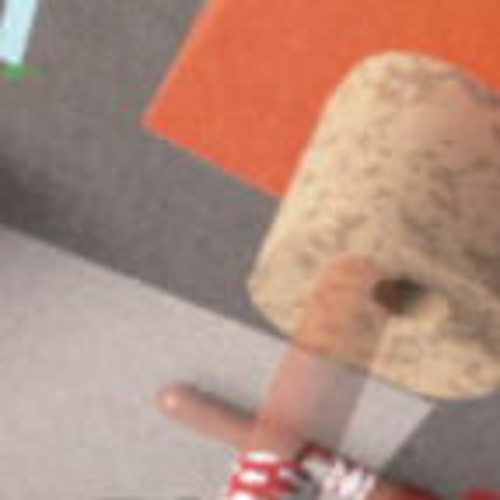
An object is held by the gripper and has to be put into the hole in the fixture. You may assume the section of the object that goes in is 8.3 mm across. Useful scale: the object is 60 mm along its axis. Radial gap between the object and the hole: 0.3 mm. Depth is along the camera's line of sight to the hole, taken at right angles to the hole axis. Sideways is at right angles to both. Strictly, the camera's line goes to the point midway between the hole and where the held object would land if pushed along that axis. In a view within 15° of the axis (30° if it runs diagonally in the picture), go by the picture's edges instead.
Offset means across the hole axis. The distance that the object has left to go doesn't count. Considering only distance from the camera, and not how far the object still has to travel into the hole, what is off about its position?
It is too close to the camera

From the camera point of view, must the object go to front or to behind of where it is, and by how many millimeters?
To behind, 7 mm

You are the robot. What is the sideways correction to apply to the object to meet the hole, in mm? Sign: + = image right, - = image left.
+6 mm

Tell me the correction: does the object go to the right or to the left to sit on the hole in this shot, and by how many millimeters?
To the right, 6 millimeters

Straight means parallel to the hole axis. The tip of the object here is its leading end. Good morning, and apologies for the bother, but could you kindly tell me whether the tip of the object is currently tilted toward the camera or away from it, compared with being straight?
Toward
